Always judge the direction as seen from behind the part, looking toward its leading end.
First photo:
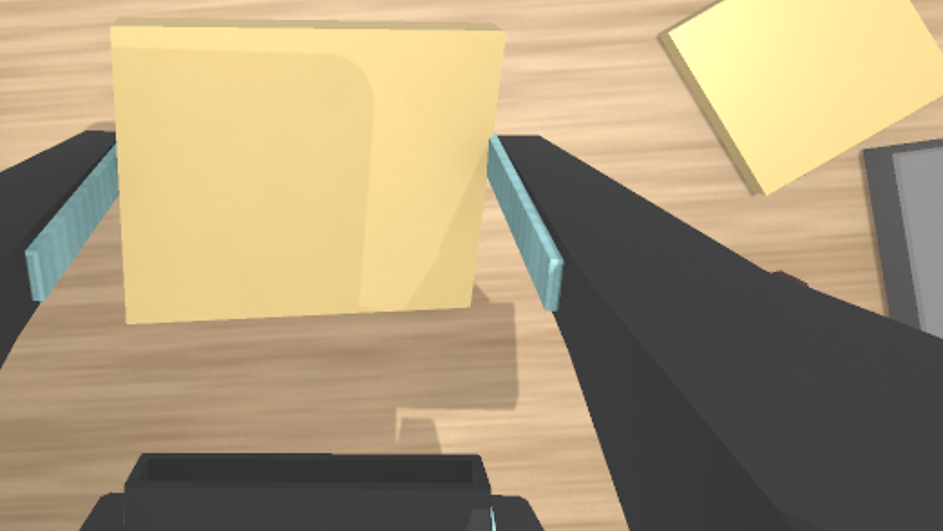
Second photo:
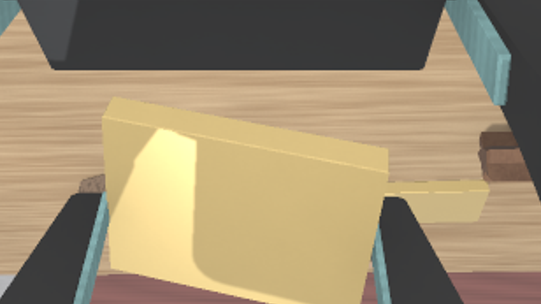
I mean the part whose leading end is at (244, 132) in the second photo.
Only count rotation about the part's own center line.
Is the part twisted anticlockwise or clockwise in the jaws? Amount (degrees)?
anticlockwise, 10 degrees
